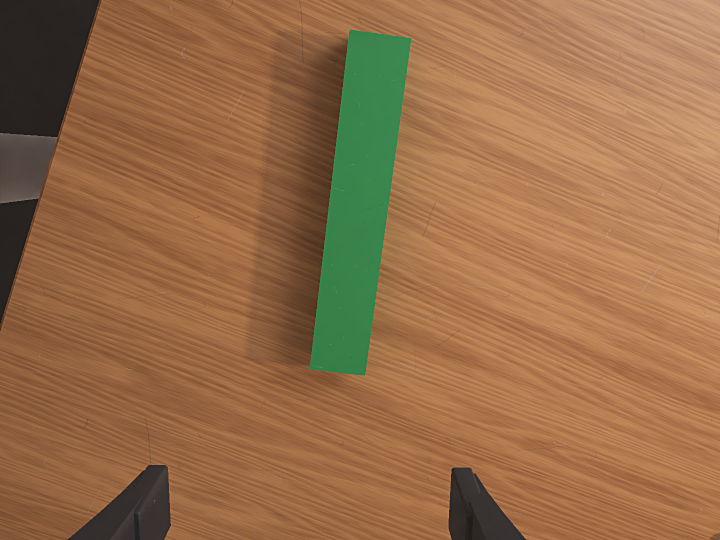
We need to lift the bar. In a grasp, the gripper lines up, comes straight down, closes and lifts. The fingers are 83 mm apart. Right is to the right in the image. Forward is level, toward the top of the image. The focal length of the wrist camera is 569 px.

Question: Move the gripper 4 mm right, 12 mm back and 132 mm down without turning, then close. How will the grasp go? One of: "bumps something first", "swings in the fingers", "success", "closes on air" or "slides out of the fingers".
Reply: success
